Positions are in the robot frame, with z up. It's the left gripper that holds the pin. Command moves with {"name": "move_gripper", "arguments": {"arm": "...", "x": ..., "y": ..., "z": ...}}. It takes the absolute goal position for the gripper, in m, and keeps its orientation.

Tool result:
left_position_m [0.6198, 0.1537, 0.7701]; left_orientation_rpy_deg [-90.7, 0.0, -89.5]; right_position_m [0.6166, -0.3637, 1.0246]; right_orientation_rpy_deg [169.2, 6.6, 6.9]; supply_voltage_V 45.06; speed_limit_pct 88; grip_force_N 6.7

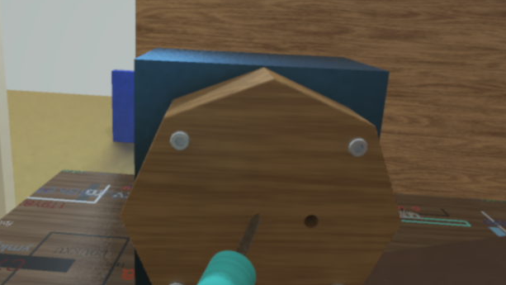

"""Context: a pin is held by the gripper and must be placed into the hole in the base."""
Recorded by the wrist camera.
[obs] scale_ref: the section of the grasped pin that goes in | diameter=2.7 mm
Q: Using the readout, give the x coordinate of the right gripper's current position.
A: 0.6166 m
